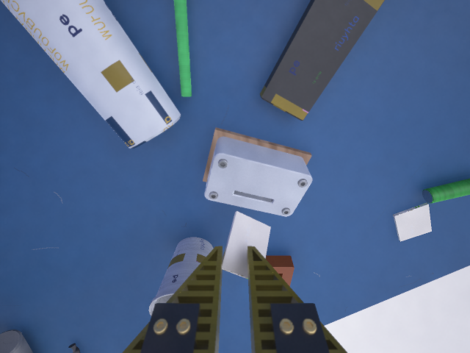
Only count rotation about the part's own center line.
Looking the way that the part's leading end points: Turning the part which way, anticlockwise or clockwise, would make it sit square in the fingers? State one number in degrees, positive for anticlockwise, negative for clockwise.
28
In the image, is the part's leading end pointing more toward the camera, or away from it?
away
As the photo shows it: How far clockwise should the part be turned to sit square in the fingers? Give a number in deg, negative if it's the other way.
-28
